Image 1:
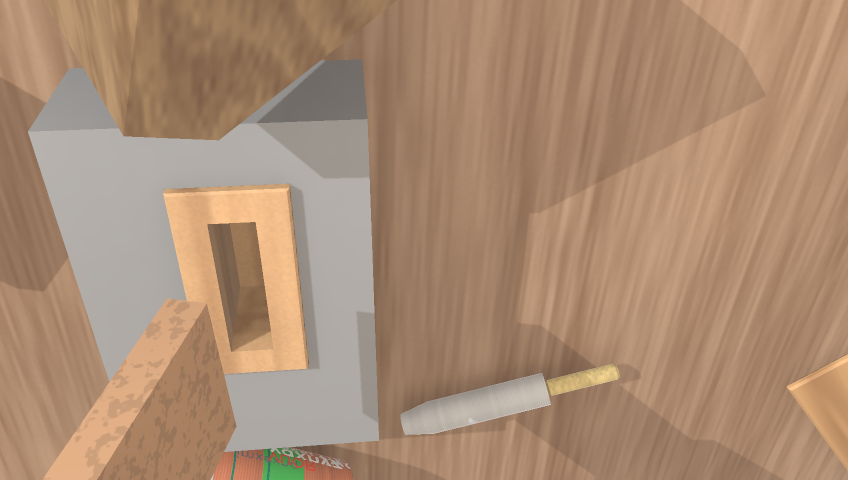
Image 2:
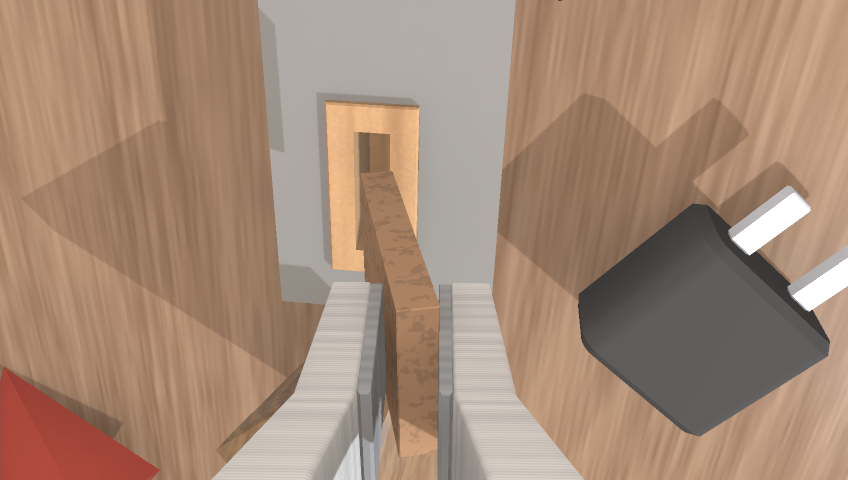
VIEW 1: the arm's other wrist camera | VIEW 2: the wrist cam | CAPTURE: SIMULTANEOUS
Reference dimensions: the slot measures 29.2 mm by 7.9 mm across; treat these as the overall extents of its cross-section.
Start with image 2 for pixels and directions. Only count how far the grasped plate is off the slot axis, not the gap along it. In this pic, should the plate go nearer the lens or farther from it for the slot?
Farther
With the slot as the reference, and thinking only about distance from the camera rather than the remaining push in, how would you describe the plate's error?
Closer to the camera than the target
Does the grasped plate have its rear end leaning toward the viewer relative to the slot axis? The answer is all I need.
yes
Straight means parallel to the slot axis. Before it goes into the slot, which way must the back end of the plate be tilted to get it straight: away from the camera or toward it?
The back end must be tilted 7° away from the camera.
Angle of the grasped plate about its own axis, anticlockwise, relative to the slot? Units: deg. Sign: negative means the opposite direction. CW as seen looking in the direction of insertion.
1
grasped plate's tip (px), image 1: (204, 365)
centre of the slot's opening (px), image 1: (242, 290)
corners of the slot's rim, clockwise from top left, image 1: (207, 224), (255, 221), (273, 349), (231, 351)
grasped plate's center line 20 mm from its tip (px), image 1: (144, 469)
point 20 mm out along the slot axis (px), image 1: (231, 372)
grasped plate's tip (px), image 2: (378, 234)
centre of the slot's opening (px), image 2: (372, 194)
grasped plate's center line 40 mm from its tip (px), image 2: (409, 353)
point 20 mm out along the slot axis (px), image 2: (354, 238)
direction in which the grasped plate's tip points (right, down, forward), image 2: [-0.17, -0.47, 0.86]
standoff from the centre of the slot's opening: 18 mm
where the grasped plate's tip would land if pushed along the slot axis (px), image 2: (391, 195)
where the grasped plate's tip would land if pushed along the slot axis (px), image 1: (217, 292)
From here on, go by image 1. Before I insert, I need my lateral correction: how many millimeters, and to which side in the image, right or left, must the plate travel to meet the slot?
4 mm, right
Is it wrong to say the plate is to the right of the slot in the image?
Yes
